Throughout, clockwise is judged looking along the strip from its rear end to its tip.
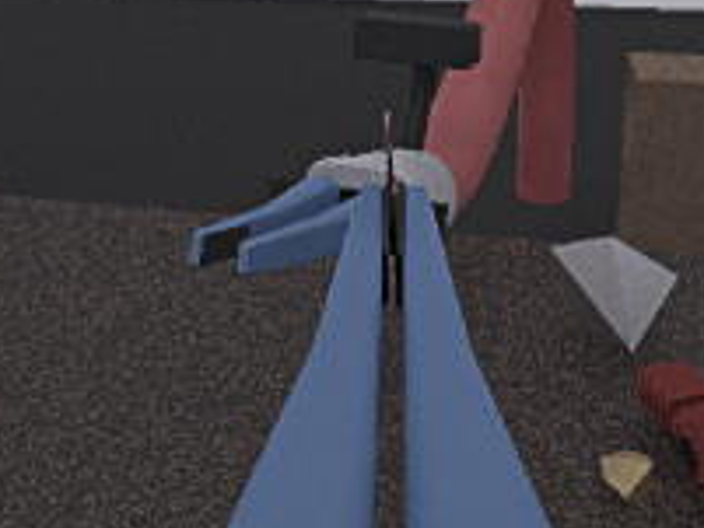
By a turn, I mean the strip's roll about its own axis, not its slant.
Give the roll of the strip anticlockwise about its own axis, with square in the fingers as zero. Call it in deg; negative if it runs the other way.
7
